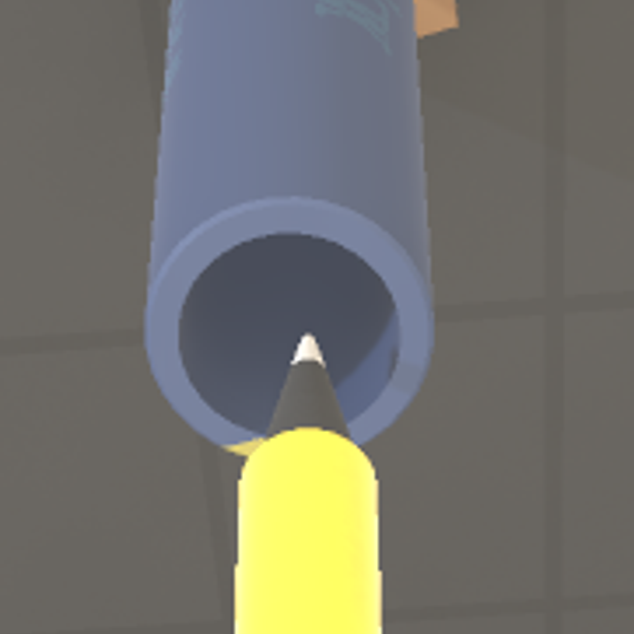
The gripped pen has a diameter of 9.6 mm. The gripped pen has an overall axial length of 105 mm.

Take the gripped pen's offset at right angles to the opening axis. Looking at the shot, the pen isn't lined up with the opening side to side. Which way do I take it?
Left
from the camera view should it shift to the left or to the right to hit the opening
to the left
